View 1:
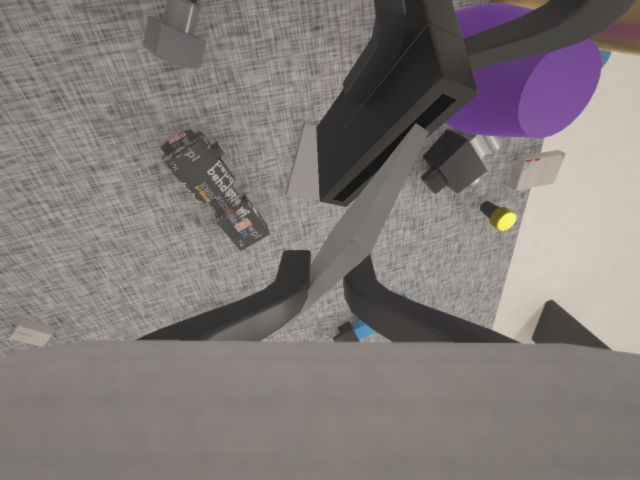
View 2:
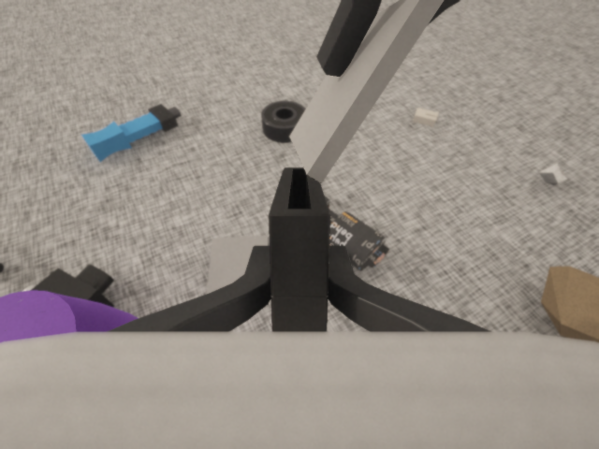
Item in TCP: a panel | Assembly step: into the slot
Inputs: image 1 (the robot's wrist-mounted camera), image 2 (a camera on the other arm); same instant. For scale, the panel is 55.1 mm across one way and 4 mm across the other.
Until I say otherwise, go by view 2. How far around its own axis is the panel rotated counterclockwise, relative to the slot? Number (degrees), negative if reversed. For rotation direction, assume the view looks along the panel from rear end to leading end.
7
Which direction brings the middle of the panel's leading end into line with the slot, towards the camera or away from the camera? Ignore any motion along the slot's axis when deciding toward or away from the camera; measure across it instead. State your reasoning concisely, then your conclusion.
View 2: leading end at (301, 154), slot at (299, 183)
View 1: leading end at (370, 190), slot at (381, 159)
Let g be the gap along the axis, d the offset away from view 2's camera, and s the offset to the right in view 2
s ≈ 0.5 mm
In view 2 it looks 8.5 mm out along the axis: 0.98 g + 0.19 d = 8.5
In view 1 it looks -4.6 mm across the axis (right is positive): -0.65 d - 0.76 s = -4.6
Solving: g = 7.4 mm, d = 6.5 mm
=> towards
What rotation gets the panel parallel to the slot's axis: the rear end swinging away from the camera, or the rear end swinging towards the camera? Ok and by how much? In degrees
2° away
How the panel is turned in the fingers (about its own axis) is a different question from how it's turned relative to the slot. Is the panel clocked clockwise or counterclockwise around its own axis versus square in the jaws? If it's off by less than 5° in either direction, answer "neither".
clockwise
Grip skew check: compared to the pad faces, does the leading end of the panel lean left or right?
left
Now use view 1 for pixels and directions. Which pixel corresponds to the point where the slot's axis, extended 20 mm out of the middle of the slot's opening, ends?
(389, 218)
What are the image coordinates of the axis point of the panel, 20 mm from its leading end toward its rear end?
(346, 233)
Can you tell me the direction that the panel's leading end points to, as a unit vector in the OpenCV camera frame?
[0.43, -0.70, 0.57]
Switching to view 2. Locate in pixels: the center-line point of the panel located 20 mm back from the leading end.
(339, 93)
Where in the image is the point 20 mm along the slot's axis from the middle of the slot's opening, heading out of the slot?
(299, 108)
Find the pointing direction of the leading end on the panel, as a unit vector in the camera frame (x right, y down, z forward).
[-0.53, 0.79, 0.29]
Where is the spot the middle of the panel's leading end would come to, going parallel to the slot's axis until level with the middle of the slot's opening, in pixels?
(301, 179)
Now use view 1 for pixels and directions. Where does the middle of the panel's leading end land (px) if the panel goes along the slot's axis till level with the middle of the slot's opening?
(368, 170)
